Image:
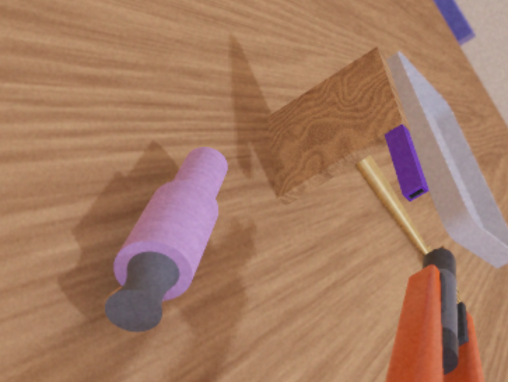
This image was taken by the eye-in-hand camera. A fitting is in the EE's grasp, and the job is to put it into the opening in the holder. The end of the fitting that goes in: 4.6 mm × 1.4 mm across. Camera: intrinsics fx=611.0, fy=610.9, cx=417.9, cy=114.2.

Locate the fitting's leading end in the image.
[438, 249]
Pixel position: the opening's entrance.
[416, 193]
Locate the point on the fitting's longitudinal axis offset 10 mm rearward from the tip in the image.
[439, 265]
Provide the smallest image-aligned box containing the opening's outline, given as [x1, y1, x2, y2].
[408, 188, 423, 198]
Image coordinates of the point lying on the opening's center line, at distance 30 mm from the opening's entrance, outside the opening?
[439, 265]
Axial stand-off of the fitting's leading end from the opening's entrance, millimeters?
22.8 mm
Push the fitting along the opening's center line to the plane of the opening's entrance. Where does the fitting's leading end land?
[421, 197]
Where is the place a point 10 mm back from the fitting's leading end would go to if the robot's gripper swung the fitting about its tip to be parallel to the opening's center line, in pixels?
[447, 275]
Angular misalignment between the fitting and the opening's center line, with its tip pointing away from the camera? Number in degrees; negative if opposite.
31
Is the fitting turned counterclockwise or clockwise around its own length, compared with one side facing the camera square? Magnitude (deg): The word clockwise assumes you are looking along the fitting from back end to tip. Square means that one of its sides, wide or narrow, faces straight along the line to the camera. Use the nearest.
Unclear from this view: probably between 3° counterclockwise and 44° counterclockwise. I'd look again from closer, or from another side.
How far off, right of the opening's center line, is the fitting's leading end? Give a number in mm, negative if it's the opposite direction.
1.4
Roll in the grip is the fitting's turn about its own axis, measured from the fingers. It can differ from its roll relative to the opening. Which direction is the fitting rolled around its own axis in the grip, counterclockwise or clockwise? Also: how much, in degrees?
Hard to tell from this view: probably between 6° clockwise and 35° counterclockwise. I'd look again from closer, or from another side.
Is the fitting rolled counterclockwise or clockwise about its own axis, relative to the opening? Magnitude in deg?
Unclear from this view: probably between 7° clockwise and 35° counterclockwise. A closer look or another angle would help.
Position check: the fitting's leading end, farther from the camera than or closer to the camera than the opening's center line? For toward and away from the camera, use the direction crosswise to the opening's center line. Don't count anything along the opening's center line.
farther
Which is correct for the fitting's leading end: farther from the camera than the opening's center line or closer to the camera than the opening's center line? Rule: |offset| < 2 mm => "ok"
farther
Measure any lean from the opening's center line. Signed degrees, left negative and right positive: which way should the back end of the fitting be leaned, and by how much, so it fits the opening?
+9°
